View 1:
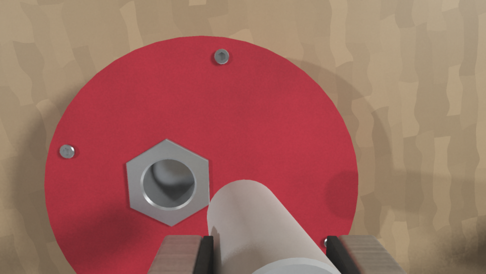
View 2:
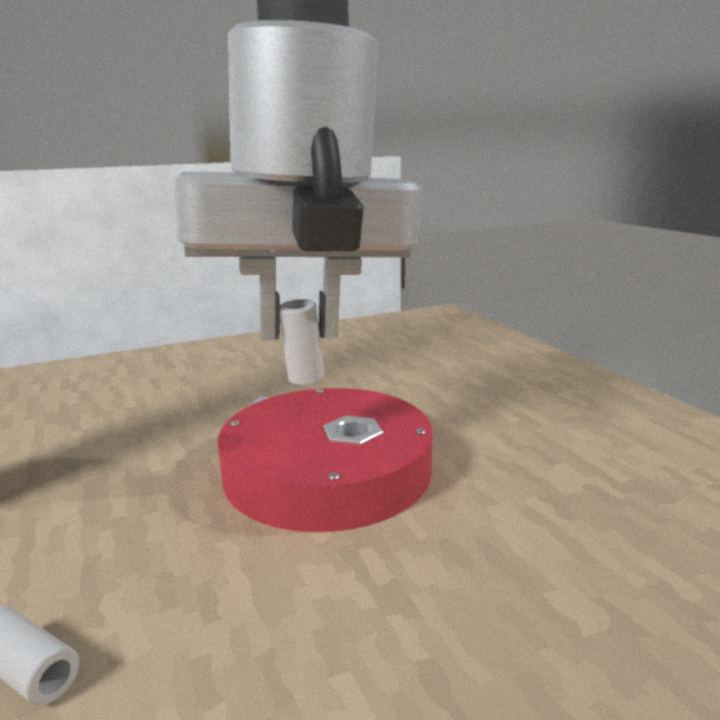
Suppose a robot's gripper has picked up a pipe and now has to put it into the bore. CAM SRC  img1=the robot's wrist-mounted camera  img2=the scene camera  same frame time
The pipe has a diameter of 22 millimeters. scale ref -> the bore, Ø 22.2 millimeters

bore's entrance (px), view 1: (168,184)
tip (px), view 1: (243,215)
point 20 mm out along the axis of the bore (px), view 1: (160,203)
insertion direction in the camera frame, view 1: [-0.07, -0.20, 0.98]
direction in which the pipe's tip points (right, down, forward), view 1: [-0.15, -0.13, 0.98]
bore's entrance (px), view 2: (352,428)
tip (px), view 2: (306,375)
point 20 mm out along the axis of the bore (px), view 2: (352,399)
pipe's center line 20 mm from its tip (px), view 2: (302,345)
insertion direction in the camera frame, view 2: [0.02, 0.94, 0.34]
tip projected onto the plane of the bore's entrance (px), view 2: (309,437)
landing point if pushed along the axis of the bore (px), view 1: (235,172)

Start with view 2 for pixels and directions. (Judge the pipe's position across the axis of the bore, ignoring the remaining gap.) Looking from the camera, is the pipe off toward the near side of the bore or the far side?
Near side

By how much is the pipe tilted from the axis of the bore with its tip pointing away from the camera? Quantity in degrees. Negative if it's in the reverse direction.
5

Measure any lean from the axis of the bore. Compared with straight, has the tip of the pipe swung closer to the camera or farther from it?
farther

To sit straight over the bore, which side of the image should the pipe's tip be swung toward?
Left

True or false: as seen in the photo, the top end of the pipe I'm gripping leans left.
True
